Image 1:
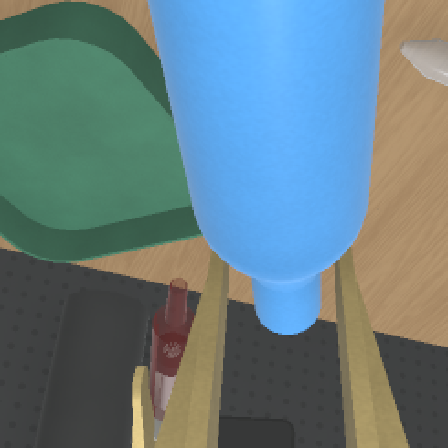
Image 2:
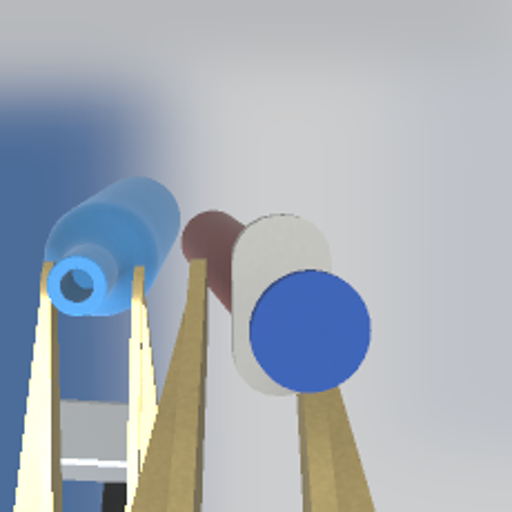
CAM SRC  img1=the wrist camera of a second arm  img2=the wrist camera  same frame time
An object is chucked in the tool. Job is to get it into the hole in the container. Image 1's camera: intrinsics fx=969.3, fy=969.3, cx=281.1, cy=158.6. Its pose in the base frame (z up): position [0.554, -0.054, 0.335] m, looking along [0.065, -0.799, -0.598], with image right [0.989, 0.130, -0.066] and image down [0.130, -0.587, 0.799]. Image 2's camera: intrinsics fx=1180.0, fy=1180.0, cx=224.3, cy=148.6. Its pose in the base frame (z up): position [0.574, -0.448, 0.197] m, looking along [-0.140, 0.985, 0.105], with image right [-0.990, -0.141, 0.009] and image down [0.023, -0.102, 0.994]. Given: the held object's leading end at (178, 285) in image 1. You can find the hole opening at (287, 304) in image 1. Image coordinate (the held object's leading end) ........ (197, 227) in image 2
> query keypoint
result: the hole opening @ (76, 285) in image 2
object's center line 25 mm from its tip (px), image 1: (173, 331)
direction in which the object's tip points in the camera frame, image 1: [0.13, -0.54, -0.83]
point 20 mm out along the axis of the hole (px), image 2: (60, 302)
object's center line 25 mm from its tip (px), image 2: (216, 245)
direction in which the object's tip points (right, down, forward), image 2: [-0.15, -0.05, 0.99]
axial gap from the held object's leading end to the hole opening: 23.1 mm
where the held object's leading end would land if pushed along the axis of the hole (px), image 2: (202, 215)
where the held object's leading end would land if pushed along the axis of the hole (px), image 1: (164, 233)
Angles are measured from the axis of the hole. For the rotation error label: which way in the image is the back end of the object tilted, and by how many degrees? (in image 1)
Left, 9°
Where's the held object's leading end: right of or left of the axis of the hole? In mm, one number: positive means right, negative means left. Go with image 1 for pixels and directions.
-20.8
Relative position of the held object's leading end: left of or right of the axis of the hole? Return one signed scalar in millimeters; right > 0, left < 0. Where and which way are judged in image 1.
-20.8
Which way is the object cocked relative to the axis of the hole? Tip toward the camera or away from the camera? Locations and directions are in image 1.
toward
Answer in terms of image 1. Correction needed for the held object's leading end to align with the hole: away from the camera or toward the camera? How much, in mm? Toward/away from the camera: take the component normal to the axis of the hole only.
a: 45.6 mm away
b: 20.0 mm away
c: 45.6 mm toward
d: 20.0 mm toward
d
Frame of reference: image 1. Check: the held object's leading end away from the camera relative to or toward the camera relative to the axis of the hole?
away
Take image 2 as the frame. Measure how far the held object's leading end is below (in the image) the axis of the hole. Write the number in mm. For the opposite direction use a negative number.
-14.2
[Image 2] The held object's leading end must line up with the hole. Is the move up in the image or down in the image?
down
